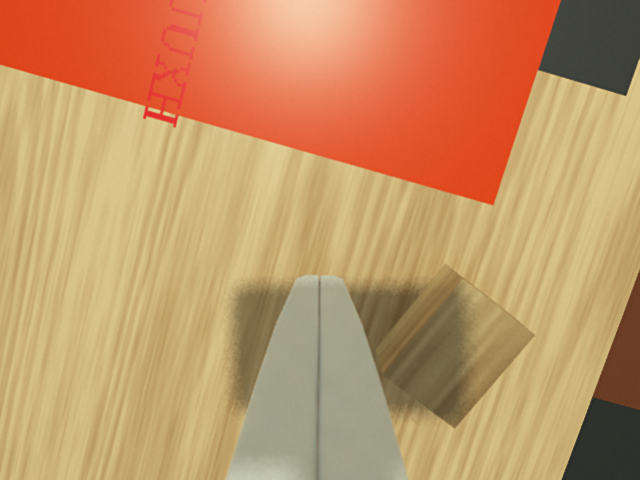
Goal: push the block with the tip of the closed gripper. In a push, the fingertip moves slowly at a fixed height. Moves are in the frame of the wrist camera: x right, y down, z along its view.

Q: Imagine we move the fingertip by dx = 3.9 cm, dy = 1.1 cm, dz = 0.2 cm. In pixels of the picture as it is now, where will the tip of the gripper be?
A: (483, 328)

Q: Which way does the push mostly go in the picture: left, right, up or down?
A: right

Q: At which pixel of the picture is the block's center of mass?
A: (449, 342)

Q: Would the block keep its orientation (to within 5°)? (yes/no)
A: no

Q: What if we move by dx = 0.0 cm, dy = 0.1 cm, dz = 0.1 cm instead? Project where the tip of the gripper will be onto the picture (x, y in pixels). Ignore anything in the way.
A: (319, 285)

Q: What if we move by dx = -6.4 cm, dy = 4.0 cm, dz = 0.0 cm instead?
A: (46, 451)

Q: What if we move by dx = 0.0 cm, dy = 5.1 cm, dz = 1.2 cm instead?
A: (319, 478)

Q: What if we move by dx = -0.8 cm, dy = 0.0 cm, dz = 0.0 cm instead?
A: (287, 281)
